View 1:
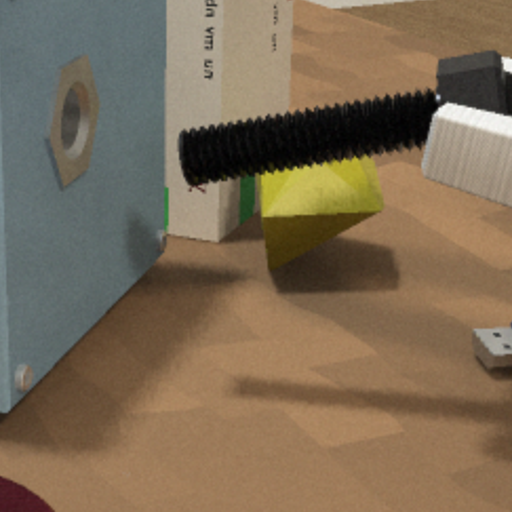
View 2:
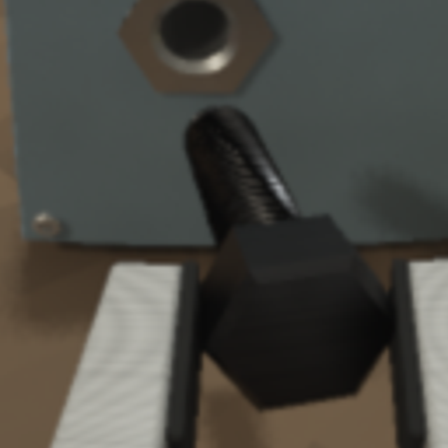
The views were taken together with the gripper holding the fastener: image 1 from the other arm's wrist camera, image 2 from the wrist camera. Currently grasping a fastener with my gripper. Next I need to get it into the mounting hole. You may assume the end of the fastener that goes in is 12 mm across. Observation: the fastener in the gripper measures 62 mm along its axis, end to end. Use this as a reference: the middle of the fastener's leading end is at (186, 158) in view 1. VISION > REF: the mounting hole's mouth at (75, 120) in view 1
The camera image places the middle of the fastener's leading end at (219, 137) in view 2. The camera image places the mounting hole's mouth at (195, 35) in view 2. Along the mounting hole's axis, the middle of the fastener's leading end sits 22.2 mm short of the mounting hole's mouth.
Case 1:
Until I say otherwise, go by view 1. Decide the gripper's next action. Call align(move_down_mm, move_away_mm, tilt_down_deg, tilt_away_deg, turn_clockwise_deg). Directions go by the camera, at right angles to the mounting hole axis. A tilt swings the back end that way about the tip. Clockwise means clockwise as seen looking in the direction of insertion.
align(-5.6, -5.6, 14, -2, 0)

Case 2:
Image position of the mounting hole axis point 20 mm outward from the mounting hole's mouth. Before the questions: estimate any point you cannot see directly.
(170, 128)

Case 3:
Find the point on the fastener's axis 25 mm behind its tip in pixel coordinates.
(309, 137)

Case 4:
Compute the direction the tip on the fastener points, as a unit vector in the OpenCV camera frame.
[-0.93, 0.13, 0.34]

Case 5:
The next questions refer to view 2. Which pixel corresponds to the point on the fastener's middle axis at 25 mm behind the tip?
(246, 201)

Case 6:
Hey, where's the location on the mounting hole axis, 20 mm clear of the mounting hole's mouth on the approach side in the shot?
(196, 94)

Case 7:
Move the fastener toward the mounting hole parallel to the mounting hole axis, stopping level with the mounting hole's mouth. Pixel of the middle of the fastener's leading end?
(215, 69)

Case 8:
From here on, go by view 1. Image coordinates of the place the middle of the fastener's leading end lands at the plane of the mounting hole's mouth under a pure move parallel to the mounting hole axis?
(83, 148)
